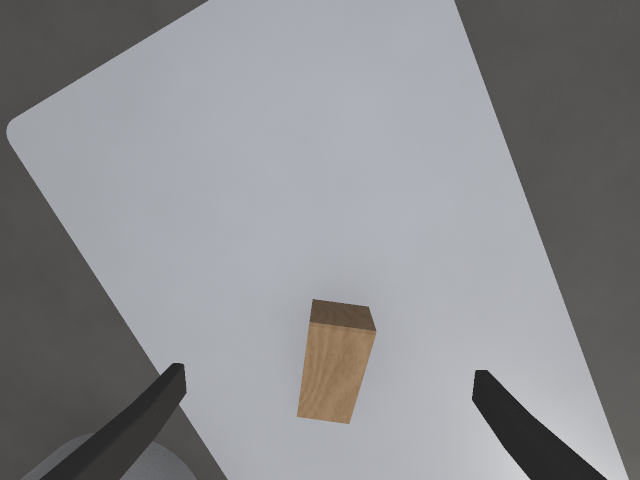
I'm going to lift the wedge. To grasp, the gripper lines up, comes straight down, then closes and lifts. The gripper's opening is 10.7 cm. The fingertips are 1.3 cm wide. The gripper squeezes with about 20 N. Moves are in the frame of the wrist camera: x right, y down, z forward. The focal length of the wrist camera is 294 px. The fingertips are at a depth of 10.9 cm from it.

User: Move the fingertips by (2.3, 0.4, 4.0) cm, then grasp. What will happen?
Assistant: It's held firmly, and lifts cleanly.

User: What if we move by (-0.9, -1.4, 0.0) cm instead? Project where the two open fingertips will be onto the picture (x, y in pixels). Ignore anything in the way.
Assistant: (161, 341) and (448, 346)
